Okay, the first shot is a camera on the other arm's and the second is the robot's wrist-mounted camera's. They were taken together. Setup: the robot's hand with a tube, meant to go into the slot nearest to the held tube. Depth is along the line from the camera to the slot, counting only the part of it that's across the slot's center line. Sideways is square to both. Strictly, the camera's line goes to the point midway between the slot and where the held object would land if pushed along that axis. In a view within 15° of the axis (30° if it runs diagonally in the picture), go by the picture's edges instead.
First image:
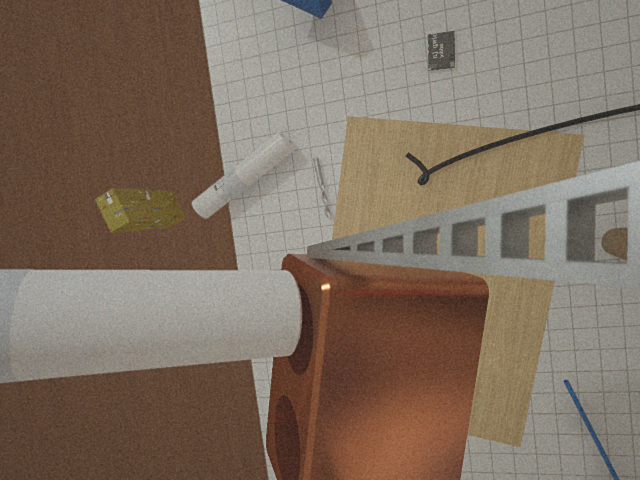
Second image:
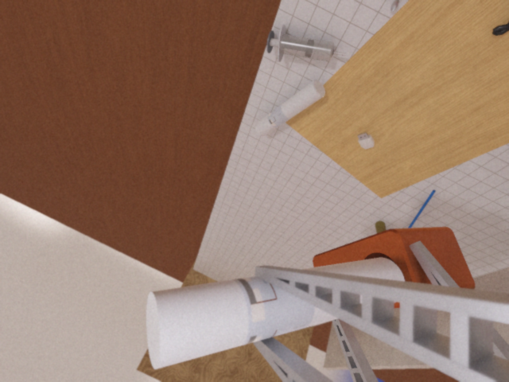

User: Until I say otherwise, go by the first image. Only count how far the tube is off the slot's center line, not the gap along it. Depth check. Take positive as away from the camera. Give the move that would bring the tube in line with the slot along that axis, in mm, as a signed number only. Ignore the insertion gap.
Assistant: +4.7

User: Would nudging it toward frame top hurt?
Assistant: Yes

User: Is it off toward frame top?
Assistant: Yes

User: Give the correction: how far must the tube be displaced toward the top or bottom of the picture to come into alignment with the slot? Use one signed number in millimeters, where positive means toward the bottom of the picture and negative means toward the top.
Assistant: +5.2 mm
